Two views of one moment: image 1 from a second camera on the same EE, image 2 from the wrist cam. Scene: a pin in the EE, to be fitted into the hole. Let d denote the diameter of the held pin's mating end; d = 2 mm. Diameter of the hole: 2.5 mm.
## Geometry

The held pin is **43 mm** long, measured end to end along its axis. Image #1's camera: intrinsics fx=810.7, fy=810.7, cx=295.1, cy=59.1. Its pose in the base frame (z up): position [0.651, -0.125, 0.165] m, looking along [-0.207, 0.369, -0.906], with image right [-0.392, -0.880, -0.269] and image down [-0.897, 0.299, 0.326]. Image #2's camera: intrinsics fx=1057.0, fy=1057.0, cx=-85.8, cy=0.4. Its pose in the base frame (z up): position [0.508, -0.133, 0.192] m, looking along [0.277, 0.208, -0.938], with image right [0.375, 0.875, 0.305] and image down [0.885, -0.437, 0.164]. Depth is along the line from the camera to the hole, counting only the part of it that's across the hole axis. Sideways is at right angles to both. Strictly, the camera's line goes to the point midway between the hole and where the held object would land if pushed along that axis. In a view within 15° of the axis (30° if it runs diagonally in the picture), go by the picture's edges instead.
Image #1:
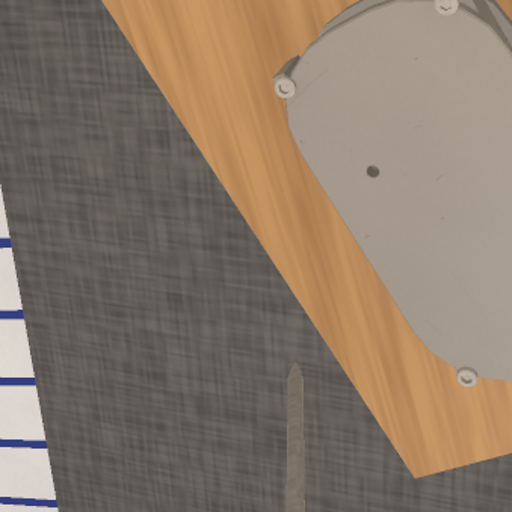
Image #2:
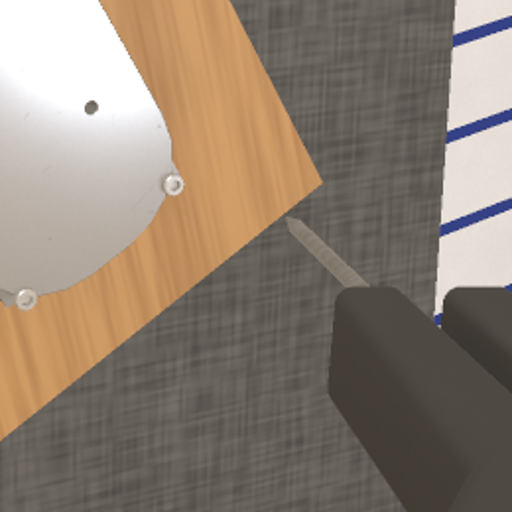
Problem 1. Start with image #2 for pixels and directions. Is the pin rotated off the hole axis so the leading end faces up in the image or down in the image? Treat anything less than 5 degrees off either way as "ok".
up

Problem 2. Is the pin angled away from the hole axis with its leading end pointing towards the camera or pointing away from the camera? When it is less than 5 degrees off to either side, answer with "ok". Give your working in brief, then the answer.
Leading end at [287, 217]
10 mm back along its center line: [317, 247]
If it were straight, that would be at [337, 246]
The difference has a component of 14.4 px towards the camera
At about 6.24 px/mm, that's 14.4 / 6.24 = 2.3 mm
Its rear end leans asin(2.3 / 10) = 13° that way, so its leading end points away from the camera
=> away

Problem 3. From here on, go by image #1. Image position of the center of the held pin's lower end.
[295, 363]

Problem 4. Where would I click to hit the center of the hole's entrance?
[372, 171]

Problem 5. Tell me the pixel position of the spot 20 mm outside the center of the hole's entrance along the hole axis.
[351, 223]

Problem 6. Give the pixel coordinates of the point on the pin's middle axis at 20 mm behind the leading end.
[295, 486]

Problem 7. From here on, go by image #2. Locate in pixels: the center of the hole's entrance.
[91, 108]

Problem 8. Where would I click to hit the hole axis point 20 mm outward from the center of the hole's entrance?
[146, 139]

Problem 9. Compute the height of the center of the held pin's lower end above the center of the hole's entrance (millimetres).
56.9 mm

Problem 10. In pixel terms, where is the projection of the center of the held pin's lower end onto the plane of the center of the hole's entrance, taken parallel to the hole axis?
[91, 108]

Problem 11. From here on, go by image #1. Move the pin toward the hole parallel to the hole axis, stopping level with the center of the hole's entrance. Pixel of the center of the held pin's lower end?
[372, 171]
